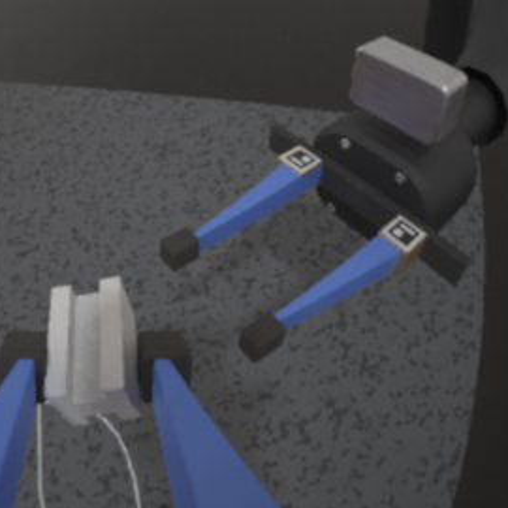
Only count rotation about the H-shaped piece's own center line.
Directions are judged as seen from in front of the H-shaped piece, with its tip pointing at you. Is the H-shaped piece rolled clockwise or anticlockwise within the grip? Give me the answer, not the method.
clockwise

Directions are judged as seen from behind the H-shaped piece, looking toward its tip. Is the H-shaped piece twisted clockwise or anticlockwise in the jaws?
anticlockwise

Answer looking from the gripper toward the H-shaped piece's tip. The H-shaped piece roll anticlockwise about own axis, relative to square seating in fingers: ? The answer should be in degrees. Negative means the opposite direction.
16
